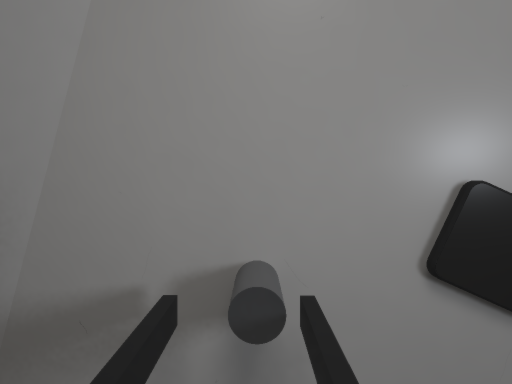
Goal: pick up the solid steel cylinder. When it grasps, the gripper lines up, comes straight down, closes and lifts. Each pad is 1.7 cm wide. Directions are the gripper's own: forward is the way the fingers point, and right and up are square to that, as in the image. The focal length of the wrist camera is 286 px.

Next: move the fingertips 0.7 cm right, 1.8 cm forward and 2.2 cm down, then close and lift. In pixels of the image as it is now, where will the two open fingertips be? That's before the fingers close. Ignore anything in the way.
[196, 331] and [306, 332]

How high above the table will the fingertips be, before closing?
1.3 cm

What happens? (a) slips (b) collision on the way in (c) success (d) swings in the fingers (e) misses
e

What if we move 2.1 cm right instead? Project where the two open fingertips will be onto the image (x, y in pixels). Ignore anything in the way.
[213, 310] and [335, 310]

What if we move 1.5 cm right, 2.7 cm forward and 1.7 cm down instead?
[210, 316] and [315, 317]

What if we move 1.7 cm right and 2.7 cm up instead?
[207, 262] and [330, 263]

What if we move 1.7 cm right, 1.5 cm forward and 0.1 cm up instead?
[211, 297] and [323, 297]

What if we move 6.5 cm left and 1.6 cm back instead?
[44, 323] and [179, 323]

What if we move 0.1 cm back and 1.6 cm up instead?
[176, 283] and [300, 284]
